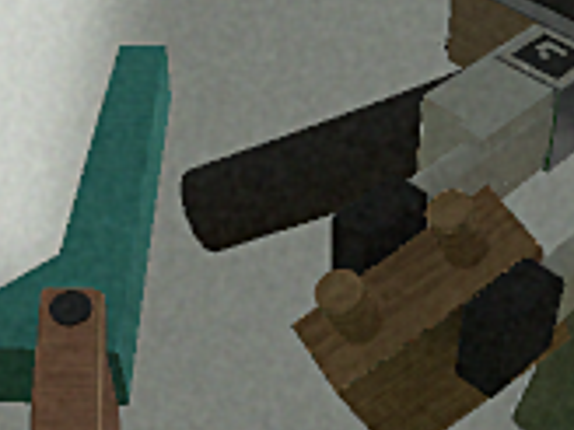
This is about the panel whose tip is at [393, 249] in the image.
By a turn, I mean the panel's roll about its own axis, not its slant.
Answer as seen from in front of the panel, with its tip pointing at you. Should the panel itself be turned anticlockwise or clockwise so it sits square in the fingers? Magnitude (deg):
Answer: anticlockwise, 16 deg

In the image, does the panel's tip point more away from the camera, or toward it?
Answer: toward
